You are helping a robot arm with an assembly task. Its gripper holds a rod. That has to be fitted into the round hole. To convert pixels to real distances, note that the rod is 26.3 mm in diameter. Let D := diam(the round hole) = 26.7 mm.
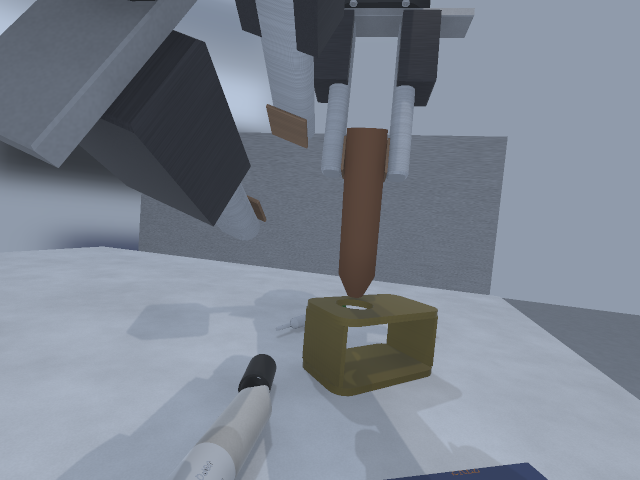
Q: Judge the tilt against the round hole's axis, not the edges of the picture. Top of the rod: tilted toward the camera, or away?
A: Toward

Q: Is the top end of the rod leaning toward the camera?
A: Yes

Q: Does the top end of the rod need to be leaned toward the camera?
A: No

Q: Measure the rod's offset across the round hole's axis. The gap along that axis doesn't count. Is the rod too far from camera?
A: Yes

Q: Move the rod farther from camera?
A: No
